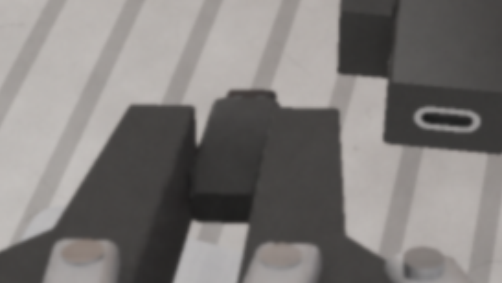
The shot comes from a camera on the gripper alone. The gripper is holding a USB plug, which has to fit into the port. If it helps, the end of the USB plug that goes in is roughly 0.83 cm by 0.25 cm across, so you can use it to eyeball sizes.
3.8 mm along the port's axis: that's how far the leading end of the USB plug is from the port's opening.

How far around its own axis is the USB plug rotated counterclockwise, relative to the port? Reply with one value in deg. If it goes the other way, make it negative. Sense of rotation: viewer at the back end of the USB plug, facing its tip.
+3
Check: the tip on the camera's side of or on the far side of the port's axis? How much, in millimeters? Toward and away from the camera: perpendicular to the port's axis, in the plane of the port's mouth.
Camera's side, 3.4 mm
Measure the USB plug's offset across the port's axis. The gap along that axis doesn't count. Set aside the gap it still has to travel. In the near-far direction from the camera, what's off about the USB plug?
It's too near the camera.
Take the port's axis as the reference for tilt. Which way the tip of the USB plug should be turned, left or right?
It should be turned to the right.
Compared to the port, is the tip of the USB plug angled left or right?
Left.
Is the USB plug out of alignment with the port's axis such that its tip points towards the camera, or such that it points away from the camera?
Away
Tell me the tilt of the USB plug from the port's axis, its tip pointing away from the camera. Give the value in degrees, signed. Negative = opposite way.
+22
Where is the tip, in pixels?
[251, 95]
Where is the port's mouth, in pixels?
[447, 119]
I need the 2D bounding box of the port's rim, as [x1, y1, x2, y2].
[420, 111, 473, 127]
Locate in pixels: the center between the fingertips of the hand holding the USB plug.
[235, 155]
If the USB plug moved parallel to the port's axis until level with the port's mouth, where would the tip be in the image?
[255, 79]
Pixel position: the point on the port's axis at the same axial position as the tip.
[446, 136]
